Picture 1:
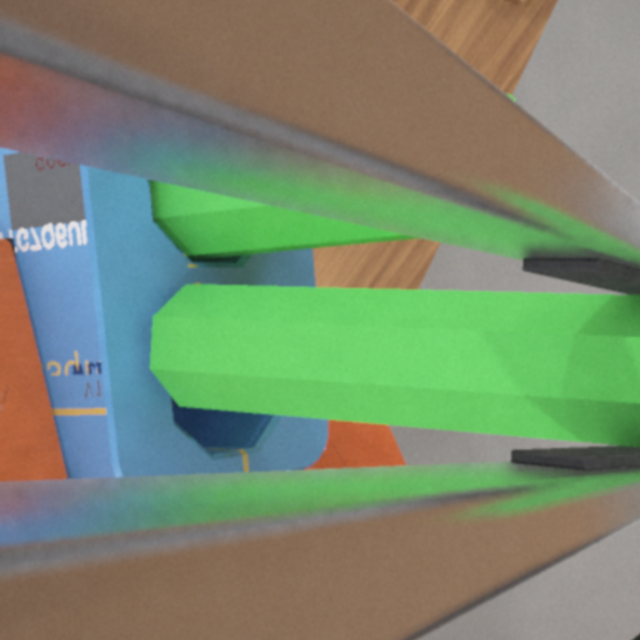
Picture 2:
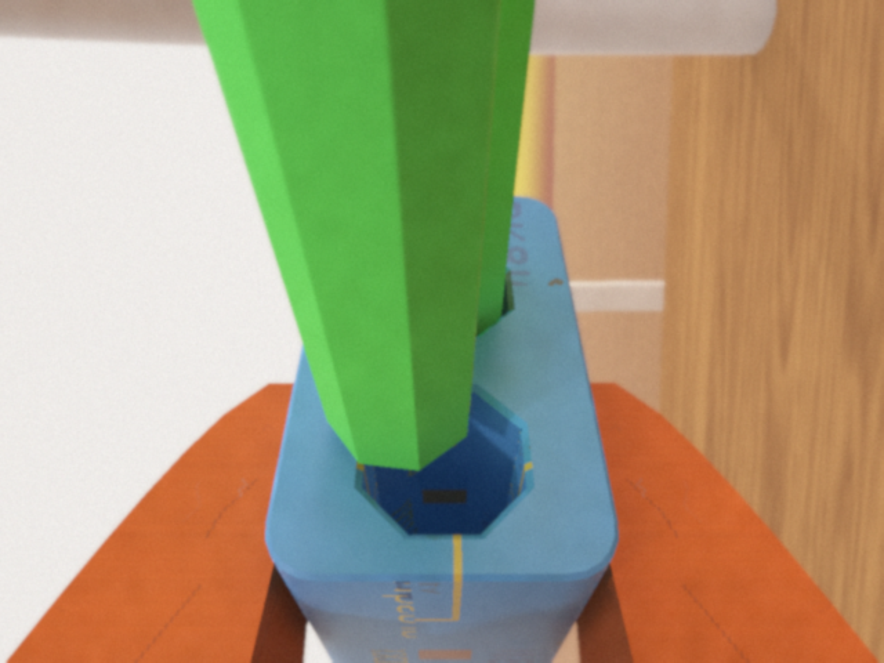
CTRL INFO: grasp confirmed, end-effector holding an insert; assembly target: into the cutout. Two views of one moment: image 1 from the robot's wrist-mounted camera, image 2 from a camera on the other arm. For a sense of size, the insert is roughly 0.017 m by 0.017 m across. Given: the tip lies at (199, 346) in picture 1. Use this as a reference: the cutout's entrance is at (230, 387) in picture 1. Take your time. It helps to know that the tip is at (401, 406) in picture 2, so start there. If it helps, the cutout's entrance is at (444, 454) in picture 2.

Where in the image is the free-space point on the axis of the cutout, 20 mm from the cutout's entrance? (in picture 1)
(334, 384)

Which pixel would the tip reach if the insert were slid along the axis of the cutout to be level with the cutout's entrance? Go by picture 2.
(401, 409)

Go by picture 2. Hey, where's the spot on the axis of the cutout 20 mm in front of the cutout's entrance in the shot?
(444, 346)

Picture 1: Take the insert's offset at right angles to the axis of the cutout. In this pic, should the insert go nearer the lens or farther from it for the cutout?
Farther

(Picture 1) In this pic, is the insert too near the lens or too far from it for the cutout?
Too near

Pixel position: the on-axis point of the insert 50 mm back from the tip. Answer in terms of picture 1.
(490, 363)

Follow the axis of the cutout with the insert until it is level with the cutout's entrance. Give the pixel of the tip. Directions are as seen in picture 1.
(196, 346)

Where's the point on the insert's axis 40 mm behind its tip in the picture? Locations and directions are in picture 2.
(370, 125)

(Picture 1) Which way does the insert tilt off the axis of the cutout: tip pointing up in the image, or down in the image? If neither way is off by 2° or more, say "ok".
up

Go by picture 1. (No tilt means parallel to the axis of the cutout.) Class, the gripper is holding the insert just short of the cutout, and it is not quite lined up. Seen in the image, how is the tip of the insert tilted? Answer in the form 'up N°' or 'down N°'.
up 4°

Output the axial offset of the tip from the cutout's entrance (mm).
0.7 mm

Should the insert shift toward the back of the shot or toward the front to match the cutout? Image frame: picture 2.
Toward the front
